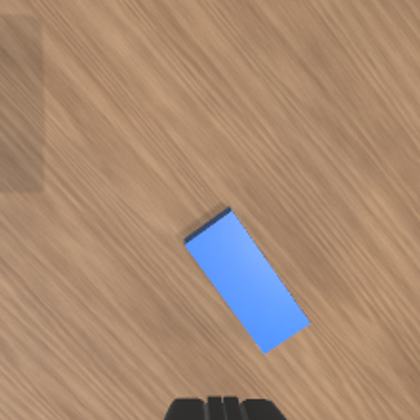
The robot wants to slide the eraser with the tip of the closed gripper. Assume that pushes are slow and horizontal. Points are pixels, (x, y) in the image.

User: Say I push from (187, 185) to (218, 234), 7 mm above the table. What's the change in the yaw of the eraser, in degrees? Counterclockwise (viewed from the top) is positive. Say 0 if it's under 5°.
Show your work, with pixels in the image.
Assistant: In the image, it goes mostly down.
The center of mass is at (247, 281).
The push's line passes through the center of mass.
Pushing down, through the center of mass, slides it with almost no turn.
Answer: 0
